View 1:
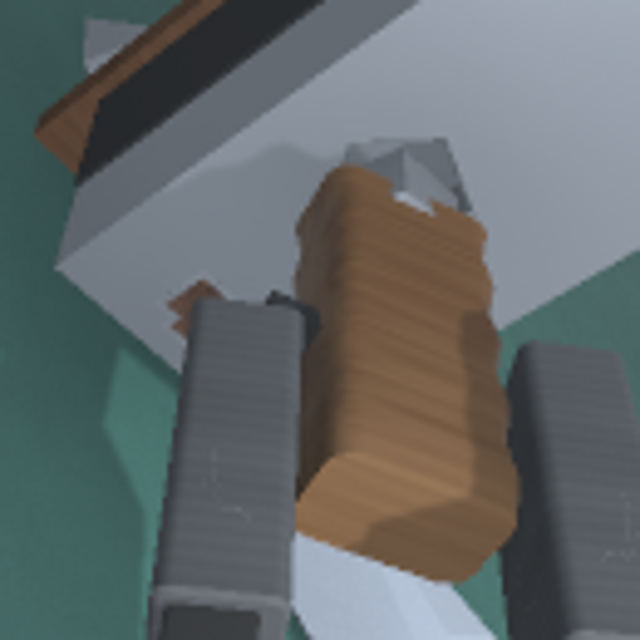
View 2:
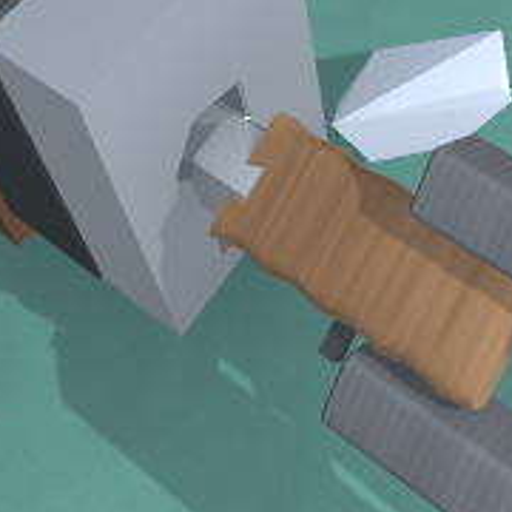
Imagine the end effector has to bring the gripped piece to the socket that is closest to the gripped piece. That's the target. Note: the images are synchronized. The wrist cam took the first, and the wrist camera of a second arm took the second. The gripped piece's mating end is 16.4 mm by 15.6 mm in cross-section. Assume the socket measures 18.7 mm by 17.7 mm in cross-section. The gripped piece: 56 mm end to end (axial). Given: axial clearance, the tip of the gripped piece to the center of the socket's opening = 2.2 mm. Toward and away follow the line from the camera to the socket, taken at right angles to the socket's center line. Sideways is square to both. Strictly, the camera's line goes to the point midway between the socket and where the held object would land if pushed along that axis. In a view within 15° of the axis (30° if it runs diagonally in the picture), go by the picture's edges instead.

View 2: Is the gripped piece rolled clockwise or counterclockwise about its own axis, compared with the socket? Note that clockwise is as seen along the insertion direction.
counterclockwise
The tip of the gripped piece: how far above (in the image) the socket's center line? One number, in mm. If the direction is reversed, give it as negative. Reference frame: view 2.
-1.8
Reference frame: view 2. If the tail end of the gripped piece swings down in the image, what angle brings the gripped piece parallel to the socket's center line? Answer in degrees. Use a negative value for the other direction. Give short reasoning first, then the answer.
Tip at (217, 151)
50 mm back along its center line: (476, 320)
If it were straight, that would be at (475, 320)
The difference has a component of 0.1 px down in the image
At about 7.08 px/mm, that's 0.1 / 7.08 = 0.0 mm
Its tail end leans asin(0.0 / 50) = 0° that way
So: 0
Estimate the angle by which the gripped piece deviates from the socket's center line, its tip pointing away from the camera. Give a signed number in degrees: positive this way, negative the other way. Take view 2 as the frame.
0
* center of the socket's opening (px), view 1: (398, 196)
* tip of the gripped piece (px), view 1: (389, 196)
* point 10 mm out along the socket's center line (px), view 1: (401, 241)
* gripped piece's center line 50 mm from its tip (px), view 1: (400, 478)
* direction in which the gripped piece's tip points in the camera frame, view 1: [0.01, -0.65, 0.76]
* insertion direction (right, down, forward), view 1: [0.00, -0.64, 0.77]
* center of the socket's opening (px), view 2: (214, 136)
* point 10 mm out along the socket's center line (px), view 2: (260, 166)
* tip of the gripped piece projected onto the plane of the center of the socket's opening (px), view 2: (207, 144)
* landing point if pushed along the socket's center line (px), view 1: (389, 187)
